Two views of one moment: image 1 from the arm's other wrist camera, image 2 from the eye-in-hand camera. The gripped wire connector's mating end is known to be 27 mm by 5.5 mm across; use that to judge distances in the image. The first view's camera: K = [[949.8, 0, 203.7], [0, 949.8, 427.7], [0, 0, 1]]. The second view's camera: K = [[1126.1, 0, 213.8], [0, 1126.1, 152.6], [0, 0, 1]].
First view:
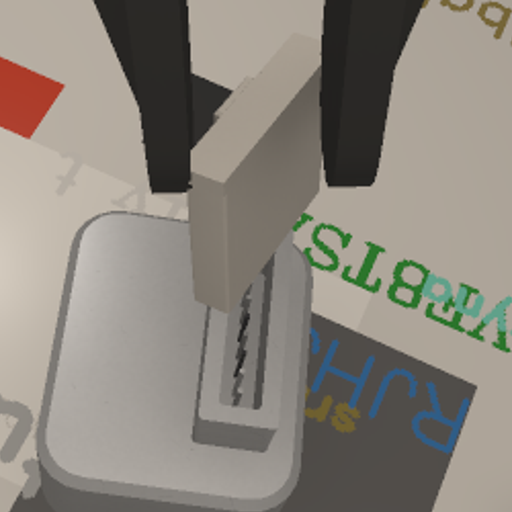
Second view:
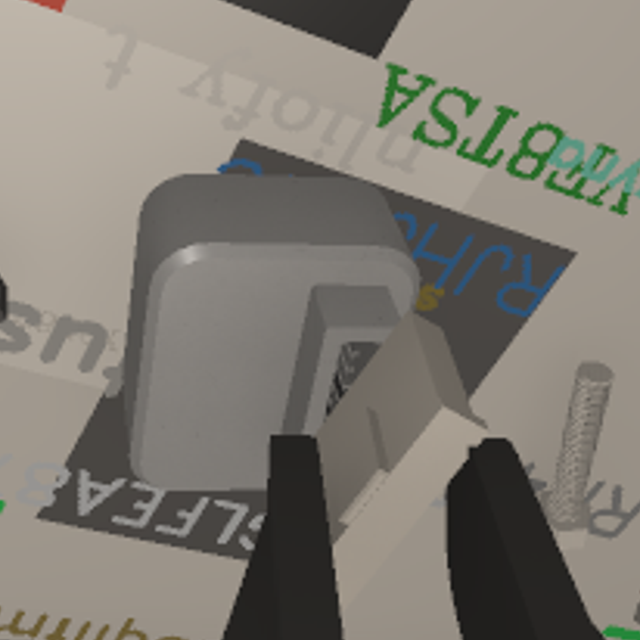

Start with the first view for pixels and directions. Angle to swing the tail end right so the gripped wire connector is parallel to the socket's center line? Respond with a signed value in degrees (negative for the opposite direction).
11
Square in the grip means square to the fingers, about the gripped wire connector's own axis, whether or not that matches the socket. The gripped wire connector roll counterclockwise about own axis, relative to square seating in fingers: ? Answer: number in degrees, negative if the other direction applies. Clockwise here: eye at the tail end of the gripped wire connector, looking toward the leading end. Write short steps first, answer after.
Across its leading end, its midline runs from (242, 237) to (276, 250)
Square in the fingers, that would run from (239, 244) to (279, 243)
So it's rolled about 31° clockwise
Answer: -31
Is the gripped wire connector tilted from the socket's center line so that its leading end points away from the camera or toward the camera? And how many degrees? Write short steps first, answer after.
Leading end at (259, 243)
20 mm back along its center line: (260, 126)
If it were straight, that would be at (286, 151)
The difference has a component of 20.6 px away from the camera
At about 6.6 px/mm, that's 20.6 / 6.6 = 3.1 mm
Its tail end leans asin(3.1 / 20) = 9° that way, so its leading end points toward the camera
Answer: toward, 9°
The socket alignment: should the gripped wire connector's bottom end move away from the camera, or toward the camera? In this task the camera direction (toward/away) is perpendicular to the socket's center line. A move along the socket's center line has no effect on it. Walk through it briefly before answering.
The first view: leading end at (259, 243), socket at (248, 319)
The second view: leading end at (366, 397), socket at (344, 418)
Let g be the gap along the axis, d the offset away from the first view's camera, and s the offset to the right in the first view
s ≈ -1.7 mm
In the first view it looks 10.4 mm out along the axis: 0.5 g + 0.87 d + 0.01 s = 10.4
In the second view it looks -1.7 mm out along the axis: 0.73 g - 0.57 d + 0.37 s = -1.7
Solving: g = 5.4 mm, d = 8.8 mm
Answer: toward
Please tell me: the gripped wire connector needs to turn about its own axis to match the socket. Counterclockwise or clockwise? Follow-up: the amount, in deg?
counterclockwise, 25°
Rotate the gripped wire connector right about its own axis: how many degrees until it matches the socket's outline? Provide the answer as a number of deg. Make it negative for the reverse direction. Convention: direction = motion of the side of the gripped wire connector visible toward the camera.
25
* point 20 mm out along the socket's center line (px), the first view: (273, 240)
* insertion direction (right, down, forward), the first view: [-0.11, 0.37, 0.92]
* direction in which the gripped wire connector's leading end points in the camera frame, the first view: [0.04, 0.56, 0.83]
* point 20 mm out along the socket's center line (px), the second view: (382, 536)
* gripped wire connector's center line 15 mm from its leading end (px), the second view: (381, 467)
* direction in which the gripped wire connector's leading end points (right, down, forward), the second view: [0.01, -0.34, 0.94]
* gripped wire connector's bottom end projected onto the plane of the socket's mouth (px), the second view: (356, 369)
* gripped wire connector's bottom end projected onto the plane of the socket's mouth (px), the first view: (253, 264)
